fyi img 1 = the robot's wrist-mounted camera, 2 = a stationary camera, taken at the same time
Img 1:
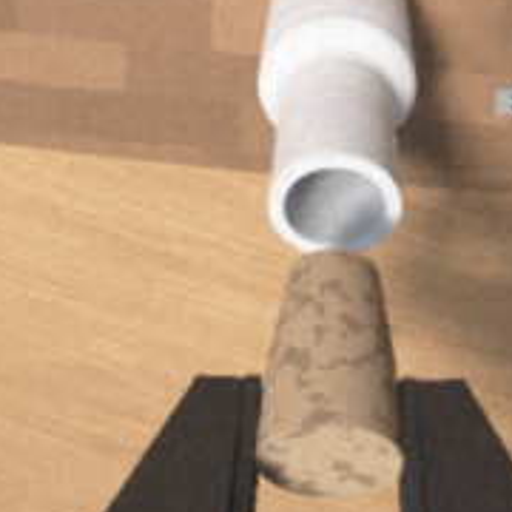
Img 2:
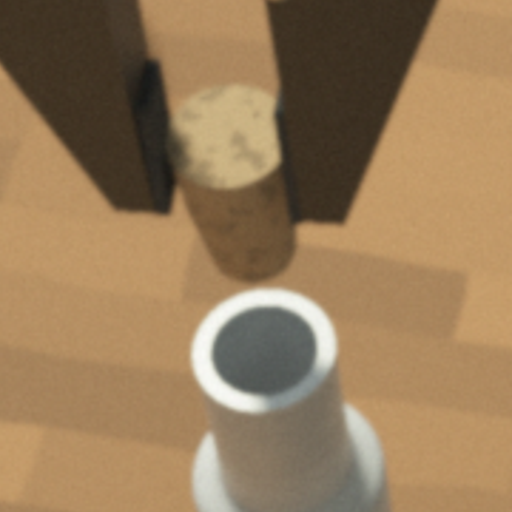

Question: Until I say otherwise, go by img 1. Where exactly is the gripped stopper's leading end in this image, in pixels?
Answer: (334, 280)

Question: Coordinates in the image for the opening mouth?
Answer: (334, 208)

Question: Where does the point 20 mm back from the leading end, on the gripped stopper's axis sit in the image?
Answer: (331, 376)

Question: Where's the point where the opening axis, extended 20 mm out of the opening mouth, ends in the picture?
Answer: (333, 280)

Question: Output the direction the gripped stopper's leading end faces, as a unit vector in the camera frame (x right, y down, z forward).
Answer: [0.04, -0.53, 0.85]

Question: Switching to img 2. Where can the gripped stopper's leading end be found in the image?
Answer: (254, 246)

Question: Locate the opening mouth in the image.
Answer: (264, 349)

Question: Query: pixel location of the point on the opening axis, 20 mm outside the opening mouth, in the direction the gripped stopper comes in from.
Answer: (251, 289)

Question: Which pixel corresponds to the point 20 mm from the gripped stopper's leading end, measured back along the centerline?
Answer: (239, 185)

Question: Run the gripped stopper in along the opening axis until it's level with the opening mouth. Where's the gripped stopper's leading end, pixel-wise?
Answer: (269, 324)

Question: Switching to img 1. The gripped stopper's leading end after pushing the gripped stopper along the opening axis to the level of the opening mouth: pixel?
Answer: (336, 186)

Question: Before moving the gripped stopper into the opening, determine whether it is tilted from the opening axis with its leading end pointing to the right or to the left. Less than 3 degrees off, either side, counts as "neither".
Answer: neither

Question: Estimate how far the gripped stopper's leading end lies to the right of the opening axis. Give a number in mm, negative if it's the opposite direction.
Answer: 0.2

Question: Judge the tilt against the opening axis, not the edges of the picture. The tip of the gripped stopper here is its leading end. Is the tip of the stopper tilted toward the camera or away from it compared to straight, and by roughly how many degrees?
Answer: Toward the camera, 3°

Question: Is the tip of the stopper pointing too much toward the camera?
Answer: Yes

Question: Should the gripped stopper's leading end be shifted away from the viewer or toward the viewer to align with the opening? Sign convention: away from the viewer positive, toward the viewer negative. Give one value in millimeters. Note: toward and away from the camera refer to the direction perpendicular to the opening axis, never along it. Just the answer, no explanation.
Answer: 5.4

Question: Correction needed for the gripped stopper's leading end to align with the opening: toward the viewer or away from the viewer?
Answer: Away
